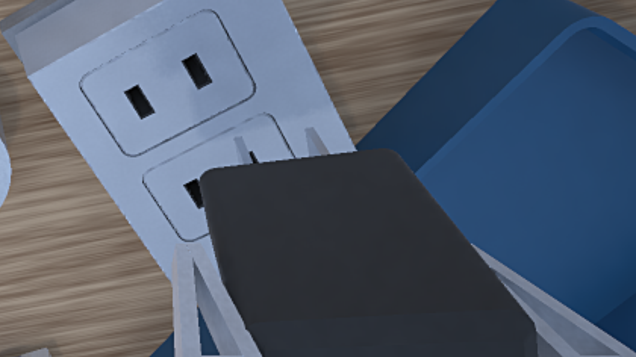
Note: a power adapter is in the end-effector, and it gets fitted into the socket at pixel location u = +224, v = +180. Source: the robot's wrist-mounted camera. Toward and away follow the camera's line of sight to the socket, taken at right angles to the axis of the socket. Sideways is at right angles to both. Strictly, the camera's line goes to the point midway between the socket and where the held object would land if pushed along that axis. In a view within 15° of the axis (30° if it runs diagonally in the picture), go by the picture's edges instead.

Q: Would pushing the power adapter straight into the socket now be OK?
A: Not yet. Tilt the power adapter's rear end 8 degrees right and 13 degrees away from the camera, pivoting on its tip. Roll it 17 degrees counterclockwise, as seen from its rear end. Shift the power adapter 12.2 mm left and 9.7 mm away from the camera. Then guide it straight in.
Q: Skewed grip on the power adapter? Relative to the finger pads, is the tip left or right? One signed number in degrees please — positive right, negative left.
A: 13
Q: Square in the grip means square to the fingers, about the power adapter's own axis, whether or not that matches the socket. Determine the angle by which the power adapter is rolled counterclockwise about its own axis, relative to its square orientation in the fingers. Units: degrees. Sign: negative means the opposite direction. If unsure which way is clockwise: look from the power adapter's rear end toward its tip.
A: 16
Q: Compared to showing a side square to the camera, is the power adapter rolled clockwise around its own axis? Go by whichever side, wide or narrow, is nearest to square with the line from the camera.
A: Yes
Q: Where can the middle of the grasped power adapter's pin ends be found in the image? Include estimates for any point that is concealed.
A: (274, 145)
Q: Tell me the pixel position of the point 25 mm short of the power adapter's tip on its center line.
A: (313, 223)
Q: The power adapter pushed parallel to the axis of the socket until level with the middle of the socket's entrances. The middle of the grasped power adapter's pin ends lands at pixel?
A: (255, 121)
